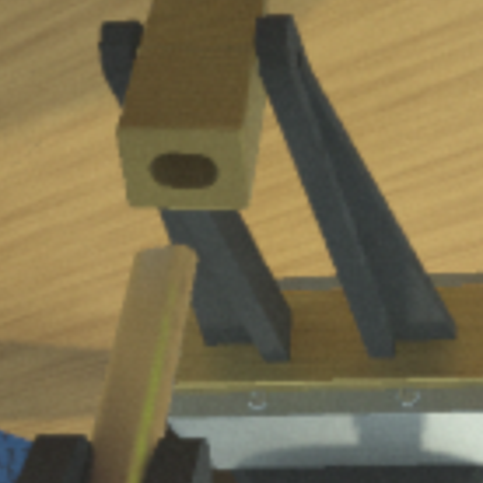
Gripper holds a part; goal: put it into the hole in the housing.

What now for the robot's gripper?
Turn the part 13° clockwise, as seen from its rear end. Then guide it straight in.
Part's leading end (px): [165, 261]
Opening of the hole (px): [183, 170]
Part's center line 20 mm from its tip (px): [142, 367]
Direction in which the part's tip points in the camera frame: [-0.02, -0.71, 0.71]
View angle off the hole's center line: 36°
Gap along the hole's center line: 20 mm
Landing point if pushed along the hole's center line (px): [184, 170]
